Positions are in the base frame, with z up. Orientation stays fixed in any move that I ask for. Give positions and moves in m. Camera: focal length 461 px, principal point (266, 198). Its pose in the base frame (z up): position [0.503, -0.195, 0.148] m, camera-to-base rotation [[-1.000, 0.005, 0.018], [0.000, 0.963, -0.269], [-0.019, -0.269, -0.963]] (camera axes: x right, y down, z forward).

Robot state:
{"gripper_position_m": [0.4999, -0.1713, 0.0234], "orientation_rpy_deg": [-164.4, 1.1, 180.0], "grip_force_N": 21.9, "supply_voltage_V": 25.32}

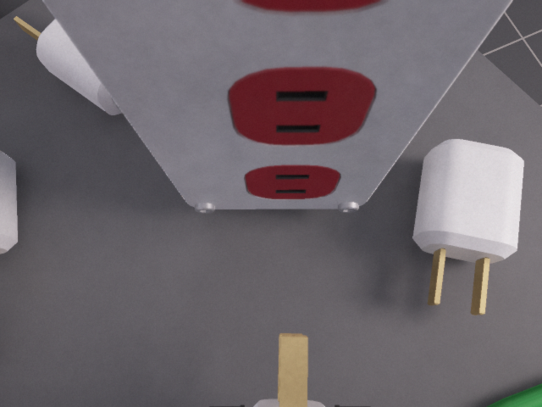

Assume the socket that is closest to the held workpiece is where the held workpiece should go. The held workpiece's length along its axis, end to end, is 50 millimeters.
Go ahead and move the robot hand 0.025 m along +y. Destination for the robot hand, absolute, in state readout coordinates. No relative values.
[0.4999, -0.1463, 0.0234]
